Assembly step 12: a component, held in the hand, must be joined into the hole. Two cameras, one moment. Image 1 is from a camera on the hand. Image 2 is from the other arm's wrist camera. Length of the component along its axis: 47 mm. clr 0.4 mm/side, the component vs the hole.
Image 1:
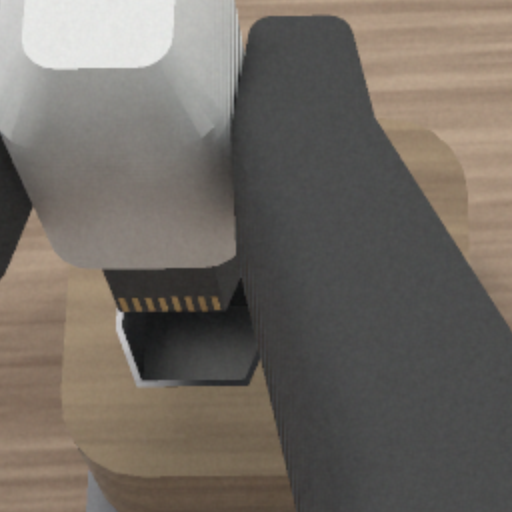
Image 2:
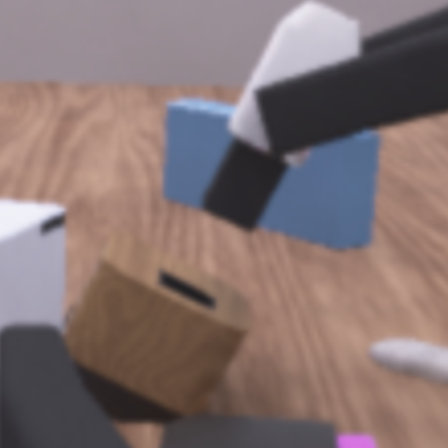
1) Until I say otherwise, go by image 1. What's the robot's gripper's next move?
It's lined up and straight, so slide it straight in.
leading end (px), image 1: [175, 245]
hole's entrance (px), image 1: [195, 313]
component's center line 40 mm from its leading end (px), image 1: [114, 44]
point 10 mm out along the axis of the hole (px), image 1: [185, 278]
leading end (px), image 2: [226, 216]
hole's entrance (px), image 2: [187, 290]
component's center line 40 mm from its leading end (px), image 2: [317, 45]
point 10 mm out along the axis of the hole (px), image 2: [208, 250]
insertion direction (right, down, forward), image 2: [-0.43, 0.85, 0.30]
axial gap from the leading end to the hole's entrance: 1.8 cm
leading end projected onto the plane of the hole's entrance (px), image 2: [186, 290]
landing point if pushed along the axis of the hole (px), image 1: [195, 312]
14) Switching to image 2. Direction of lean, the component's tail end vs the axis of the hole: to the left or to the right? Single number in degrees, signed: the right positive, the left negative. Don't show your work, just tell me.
0
